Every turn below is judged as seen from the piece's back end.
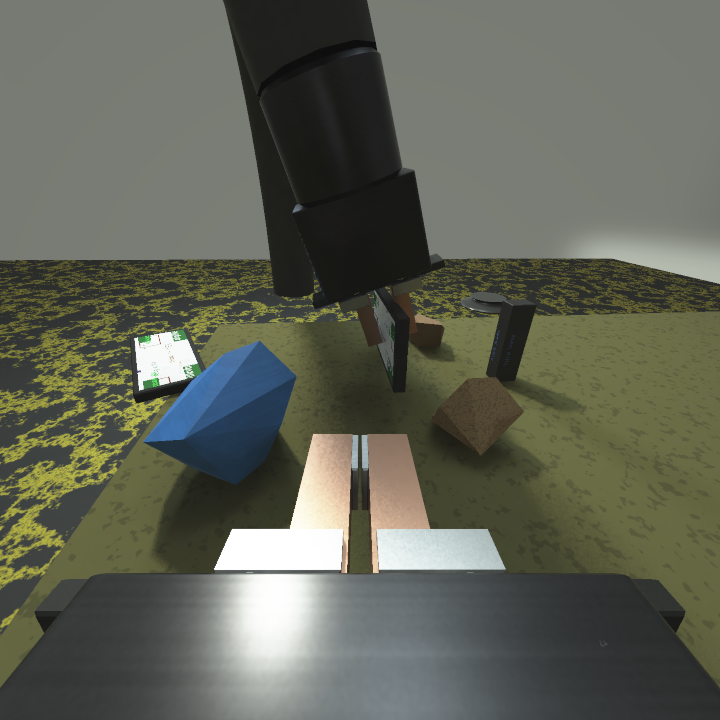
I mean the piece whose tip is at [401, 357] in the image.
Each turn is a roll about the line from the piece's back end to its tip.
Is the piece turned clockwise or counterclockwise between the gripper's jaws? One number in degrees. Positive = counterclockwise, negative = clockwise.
17.7
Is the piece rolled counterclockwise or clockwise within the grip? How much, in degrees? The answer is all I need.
17.7 degrees counterclockwise
